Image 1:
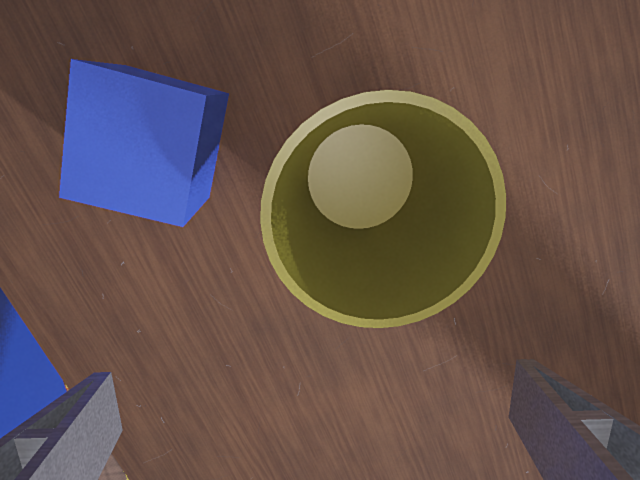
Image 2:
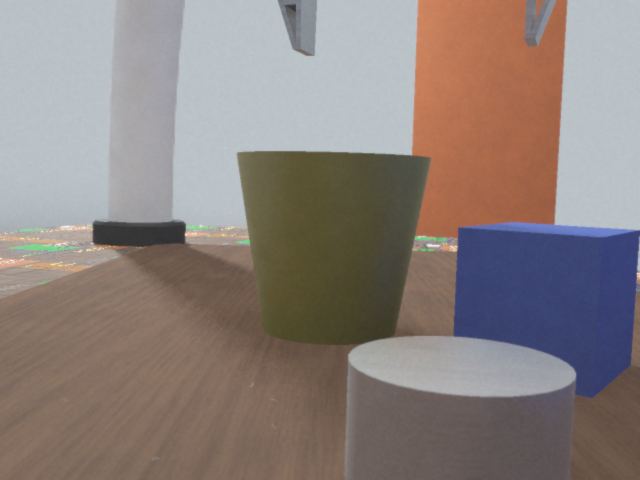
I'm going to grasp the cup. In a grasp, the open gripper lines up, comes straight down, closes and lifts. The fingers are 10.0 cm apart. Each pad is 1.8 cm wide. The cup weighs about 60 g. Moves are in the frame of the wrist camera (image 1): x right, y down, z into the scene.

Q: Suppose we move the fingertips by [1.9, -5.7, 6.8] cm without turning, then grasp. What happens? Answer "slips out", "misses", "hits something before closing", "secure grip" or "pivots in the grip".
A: secure grip

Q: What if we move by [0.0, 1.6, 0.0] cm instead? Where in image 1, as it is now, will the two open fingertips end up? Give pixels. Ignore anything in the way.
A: [118, 464] and [513, 450]
